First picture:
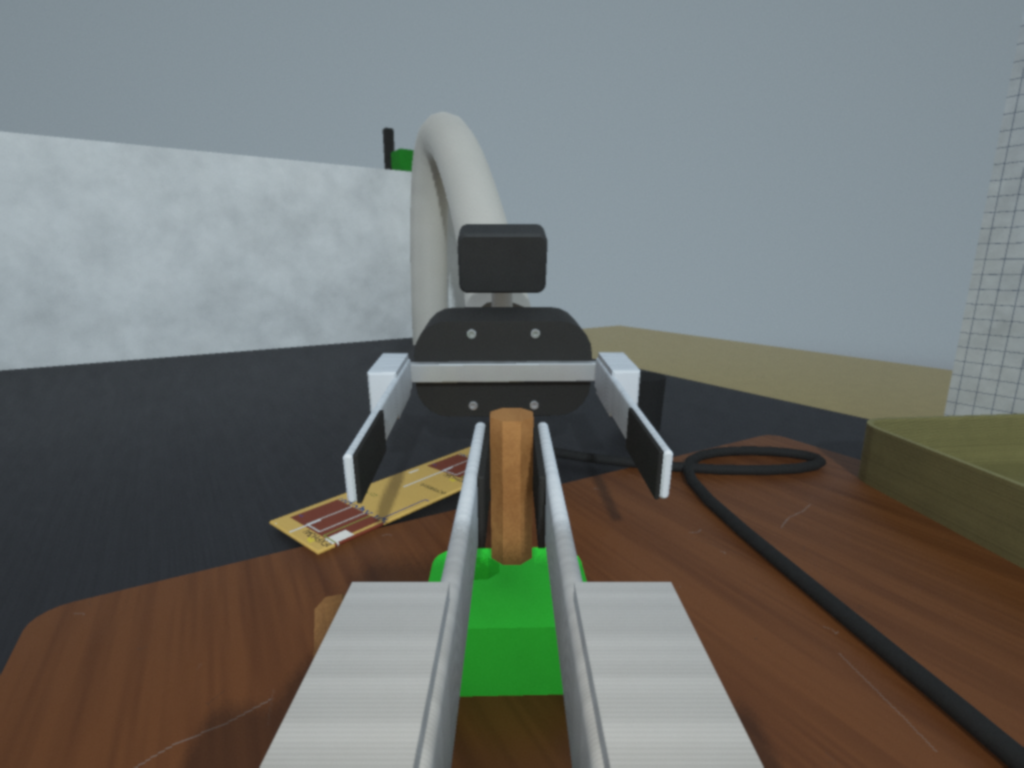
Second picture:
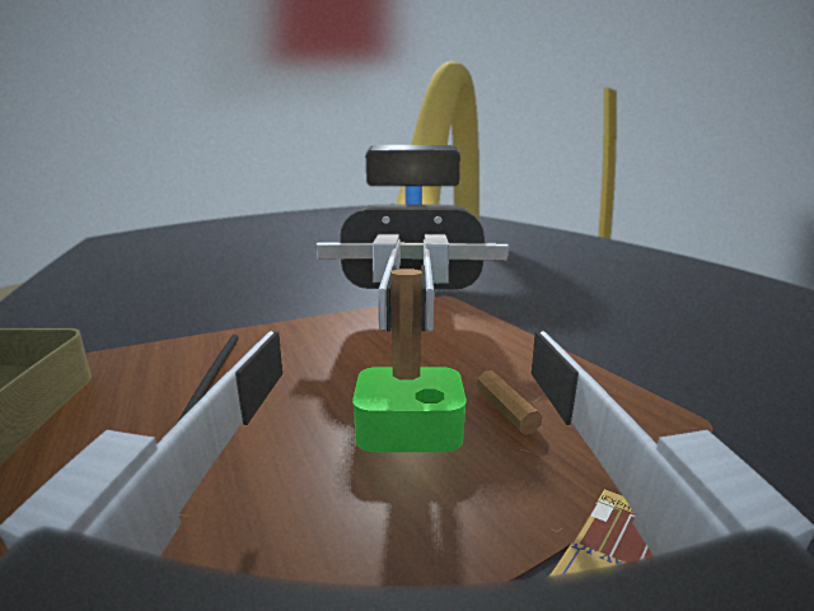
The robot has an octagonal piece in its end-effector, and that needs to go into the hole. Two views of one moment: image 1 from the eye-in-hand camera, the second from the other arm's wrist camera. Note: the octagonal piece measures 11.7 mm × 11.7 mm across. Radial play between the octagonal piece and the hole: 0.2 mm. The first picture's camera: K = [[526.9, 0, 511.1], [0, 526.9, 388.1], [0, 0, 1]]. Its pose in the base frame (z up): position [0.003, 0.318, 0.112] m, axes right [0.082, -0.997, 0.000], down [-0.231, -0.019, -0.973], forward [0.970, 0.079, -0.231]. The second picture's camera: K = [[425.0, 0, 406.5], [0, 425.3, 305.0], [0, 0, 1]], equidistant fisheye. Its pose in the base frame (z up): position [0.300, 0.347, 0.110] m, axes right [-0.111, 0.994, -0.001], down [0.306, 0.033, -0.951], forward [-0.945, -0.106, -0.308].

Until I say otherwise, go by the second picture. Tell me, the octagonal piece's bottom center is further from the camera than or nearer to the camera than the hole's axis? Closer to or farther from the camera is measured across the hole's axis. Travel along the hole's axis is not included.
Further
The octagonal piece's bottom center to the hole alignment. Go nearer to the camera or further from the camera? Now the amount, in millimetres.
Nearer, 4.8 mm
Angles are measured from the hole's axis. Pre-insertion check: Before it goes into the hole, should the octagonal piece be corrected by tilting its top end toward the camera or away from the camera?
Its top end should be tilted 2° toward the camera.
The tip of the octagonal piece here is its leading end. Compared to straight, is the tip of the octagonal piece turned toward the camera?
Yes
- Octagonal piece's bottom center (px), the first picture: (511, 553)
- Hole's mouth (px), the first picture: (479, 568)
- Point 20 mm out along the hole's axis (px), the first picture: (478, 508)
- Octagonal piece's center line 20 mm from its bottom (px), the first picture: (511, 491)
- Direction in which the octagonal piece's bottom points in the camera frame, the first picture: [0.00, 0.96, 0.27]
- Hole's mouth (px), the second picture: (429, 396)
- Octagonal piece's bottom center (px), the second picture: (406, 373)
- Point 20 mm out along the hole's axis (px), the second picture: (431, 352)
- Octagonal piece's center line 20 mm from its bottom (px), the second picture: (406, 328)
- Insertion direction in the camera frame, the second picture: [0.00, 0.95, 0.31]
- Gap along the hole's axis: 7.9 mm
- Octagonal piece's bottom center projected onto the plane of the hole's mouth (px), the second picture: (406, 390)
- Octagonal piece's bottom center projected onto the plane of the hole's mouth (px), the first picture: (511, 577)
